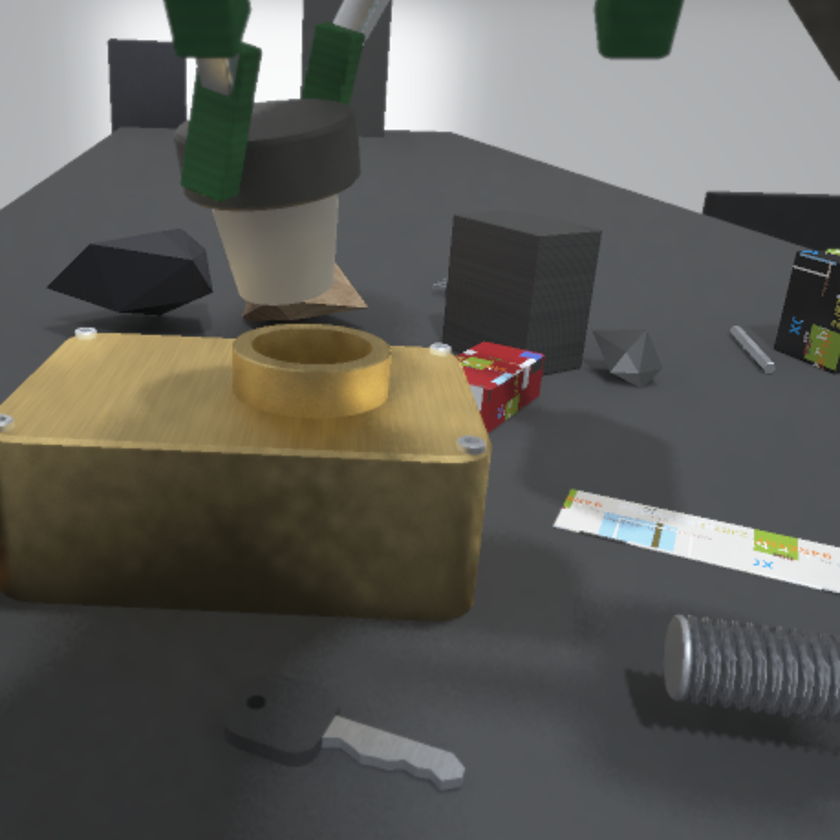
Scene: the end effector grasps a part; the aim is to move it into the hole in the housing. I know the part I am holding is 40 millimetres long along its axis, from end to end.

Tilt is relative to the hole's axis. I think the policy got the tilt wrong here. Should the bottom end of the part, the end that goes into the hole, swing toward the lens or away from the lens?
toward
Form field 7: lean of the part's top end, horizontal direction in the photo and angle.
Left, 8°
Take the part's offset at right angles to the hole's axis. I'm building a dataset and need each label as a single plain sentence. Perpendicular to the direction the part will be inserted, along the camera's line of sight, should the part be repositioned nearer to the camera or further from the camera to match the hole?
It should be repositioned nearer to the camera.
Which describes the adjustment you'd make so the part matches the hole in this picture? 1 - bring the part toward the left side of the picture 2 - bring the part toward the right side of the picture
2
